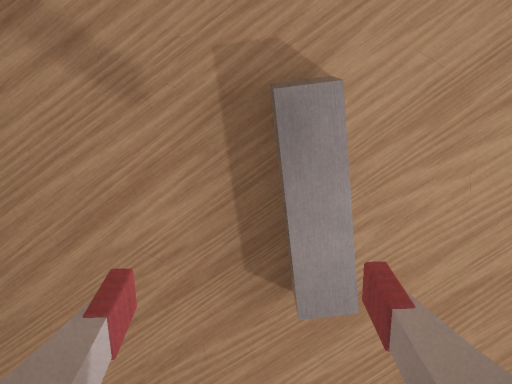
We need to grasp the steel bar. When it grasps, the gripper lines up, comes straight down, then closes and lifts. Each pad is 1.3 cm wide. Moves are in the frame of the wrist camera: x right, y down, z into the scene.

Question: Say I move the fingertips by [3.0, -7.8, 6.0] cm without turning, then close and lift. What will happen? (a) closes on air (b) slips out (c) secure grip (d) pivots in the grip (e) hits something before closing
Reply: d

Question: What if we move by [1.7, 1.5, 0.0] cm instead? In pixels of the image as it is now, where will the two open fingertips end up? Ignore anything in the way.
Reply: [183, 328] and [410, 322]

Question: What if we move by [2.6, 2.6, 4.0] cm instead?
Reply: [218, 328] and [401, 322]
